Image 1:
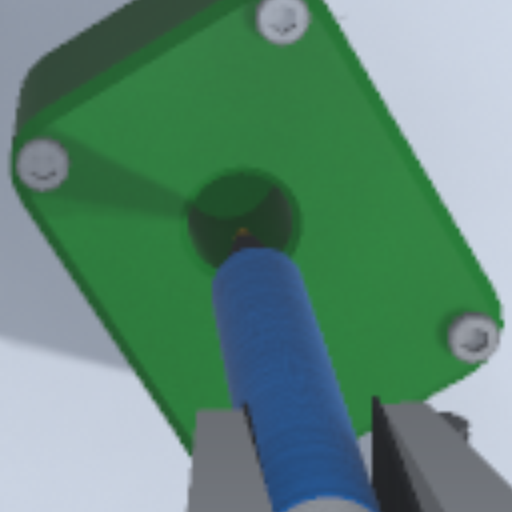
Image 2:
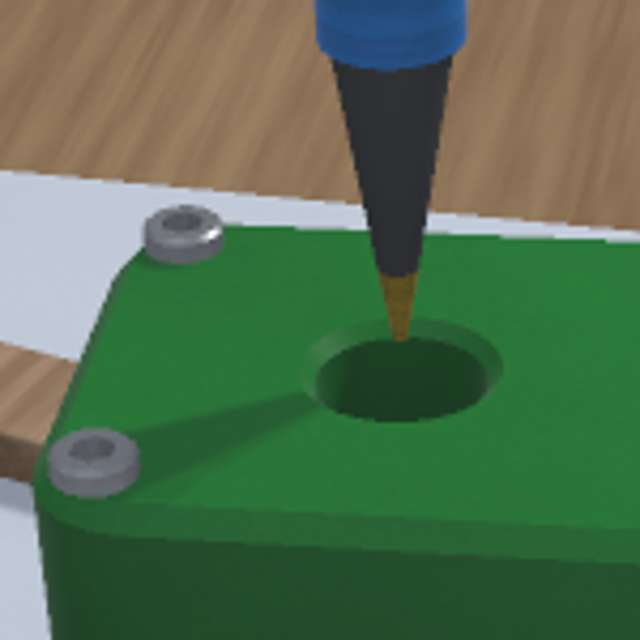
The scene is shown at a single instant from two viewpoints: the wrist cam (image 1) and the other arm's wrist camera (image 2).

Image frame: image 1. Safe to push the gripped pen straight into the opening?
Yes. It's lined up and straight, so guide it straight in.
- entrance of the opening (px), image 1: x=240, y=226
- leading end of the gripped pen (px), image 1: x=242, y=231
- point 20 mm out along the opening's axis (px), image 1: x=253, y=274
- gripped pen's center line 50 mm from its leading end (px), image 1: x=278, y=370
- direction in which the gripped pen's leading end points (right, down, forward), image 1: [-0.01, -0.33, 0.94]
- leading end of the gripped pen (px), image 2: x=400, y=337
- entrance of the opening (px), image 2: x=401, y=368
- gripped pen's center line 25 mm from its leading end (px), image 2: x=391, y=24
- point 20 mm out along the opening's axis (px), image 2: x=394, y=125
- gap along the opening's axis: 2.7 mm
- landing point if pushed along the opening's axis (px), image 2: x=401, y=368
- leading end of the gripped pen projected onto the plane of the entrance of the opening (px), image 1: x=240, y=225
